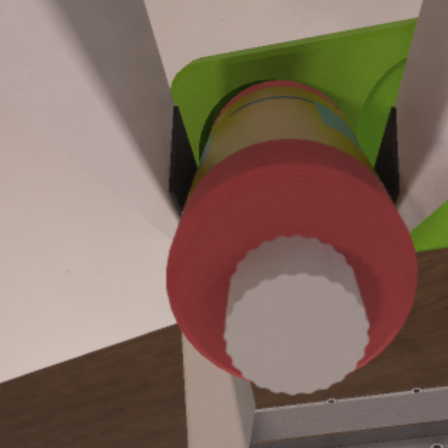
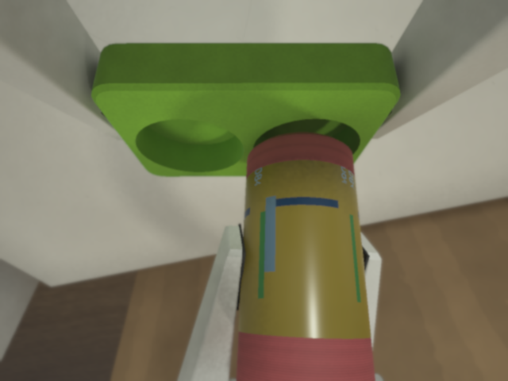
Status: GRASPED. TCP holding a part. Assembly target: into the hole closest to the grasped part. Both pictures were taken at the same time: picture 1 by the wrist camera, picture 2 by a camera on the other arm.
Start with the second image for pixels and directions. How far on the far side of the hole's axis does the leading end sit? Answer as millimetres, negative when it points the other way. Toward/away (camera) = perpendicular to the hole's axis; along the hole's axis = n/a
+0.1
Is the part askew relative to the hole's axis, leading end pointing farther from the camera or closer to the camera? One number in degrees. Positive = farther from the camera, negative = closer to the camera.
+1
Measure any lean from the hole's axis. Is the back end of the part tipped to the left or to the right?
left
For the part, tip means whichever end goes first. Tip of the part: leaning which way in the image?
Right
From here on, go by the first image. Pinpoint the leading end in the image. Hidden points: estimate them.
(280, 158)
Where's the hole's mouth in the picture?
(271, 159)
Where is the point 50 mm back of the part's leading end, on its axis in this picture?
(287, 230)
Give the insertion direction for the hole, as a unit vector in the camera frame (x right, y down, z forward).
[0.01, -0.54, 0.84]
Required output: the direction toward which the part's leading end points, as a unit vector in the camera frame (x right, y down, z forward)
[-0.04, -0.55, 0.84]
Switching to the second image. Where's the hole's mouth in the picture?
(305, 149)
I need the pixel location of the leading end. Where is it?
(298, 157)
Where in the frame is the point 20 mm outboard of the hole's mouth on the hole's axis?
(309, 198)
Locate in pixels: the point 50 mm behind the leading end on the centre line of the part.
(301, 297)
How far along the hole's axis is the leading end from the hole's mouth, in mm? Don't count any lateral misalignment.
3.2 mm
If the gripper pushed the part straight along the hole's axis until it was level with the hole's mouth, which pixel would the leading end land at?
(298, 150)
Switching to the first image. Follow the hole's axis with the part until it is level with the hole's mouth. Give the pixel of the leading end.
(281, 155)
